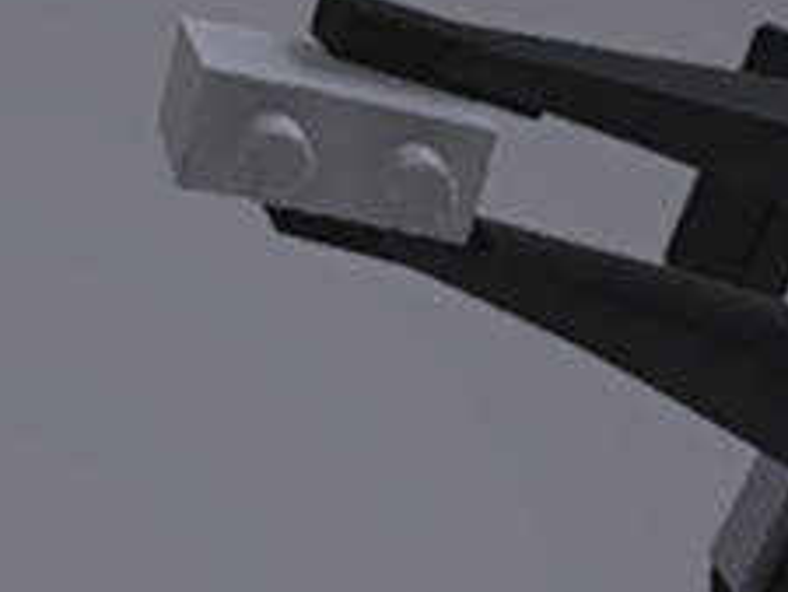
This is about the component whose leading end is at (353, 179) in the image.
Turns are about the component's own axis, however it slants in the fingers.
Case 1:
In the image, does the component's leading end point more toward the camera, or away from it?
toward
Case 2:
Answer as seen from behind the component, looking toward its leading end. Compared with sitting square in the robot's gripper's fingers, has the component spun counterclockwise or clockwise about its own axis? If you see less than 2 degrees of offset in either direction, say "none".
clockwise
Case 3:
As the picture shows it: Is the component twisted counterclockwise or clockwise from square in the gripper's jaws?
counterclockwise
